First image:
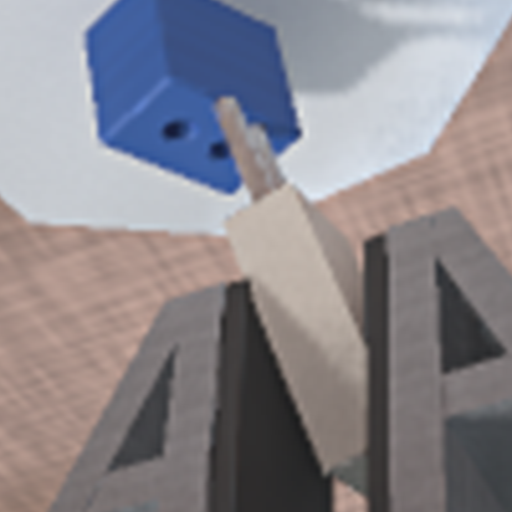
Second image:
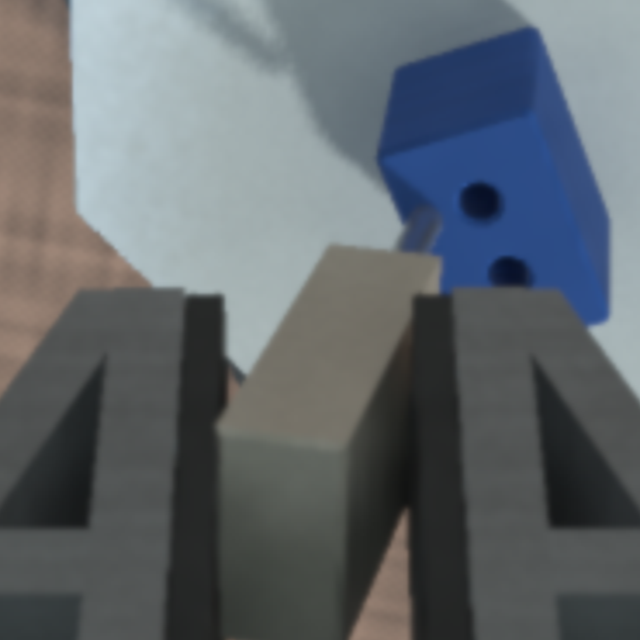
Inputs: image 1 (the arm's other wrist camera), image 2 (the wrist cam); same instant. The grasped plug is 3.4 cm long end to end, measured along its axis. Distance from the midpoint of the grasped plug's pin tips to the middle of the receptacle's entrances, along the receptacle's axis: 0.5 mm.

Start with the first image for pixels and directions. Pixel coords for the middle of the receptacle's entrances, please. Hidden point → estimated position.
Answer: (202, 141)

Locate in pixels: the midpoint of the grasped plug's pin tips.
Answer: (238, 118)

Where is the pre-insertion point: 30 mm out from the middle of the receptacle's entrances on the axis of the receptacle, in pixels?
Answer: (269, 462)

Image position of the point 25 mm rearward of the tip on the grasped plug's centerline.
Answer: (348, 373)

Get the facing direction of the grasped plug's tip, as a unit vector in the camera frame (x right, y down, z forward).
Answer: [-0.36, -0.74, 0.57]

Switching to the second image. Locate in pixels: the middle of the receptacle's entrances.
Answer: (493, 240)

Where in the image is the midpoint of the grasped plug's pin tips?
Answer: (424, 261)

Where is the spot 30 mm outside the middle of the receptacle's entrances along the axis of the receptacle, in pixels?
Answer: (464, 538)

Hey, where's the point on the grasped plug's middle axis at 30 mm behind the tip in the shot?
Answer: (298, 507)

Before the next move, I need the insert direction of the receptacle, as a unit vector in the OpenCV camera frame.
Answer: [0.11, -0.42, 0.90]

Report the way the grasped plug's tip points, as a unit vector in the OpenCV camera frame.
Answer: [0.24, -0.33, 0.91]

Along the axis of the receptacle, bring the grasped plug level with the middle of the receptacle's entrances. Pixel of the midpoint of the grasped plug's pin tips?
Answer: (425, 256)

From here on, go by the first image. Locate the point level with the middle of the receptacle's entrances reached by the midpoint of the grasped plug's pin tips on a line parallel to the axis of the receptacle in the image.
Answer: (237, 113)

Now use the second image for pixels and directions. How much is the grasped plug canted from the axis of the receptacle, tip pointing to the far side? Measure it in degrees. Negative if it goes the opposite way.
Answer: +4

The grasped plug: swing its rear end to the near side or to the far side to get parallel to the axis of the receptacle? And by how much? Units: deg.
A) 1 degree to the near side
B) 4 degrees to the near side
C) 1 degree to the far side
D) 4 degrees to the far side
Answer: D

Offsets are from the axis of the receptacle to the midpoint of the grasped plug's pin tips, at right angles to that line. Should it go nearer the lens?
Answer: Yes

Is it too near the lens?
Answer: No

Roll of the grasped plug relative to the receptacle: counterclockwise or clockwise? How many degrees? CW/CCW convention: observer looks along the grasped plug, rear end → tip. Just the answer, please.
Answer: Clockwise, 21 degrees

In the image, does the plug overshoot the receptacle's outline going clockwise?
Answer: Yes.
